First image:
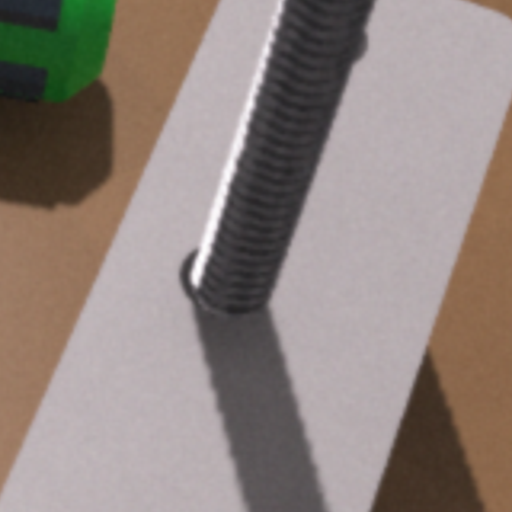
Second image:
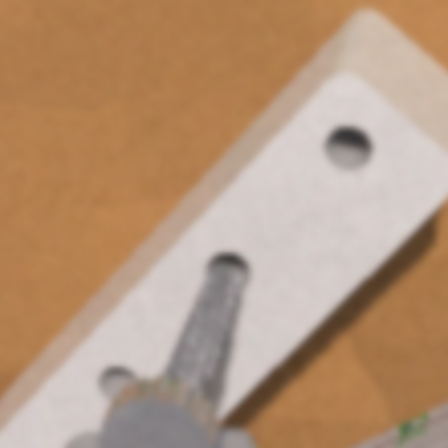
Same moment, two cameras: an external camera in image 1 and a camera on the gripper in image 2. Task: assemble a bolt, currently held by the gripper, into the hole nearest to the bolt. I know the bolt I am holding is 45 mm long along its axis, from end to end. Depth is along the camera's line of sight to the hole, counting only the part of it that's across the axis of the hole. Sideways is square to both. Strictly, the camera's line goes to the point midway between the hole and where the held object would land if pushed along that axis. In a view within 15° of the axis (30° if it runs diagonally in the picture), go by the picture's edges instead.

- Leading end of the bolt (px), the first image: (231, 290)
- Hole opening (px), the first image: (225, 280)
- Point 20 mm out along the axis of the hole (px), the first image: (283, 105)
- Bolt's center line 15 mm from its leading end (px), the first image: (274, 160)
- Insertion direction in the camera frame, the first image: [-0.06, 0.66, 0.75]
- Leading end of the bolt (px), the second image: (224, 285)
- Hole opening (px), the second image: (228, 272)
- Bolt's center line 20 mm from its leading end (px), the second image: (197, 349)
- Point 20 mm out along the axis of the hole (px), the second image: (202, 336)
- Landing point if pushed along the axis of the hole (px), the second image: (225, 282)
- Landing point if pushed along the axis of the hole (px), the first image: (228, 298)

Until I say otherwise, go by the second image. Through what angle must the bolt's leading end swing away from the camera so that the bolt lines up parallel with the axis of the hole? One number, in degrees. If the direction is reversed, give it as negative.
0

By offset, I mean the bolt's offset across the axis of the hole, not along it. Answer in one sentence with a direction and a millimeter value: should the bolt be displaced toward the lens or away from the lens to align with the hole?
It should be displaced 2 mm toward the lens.
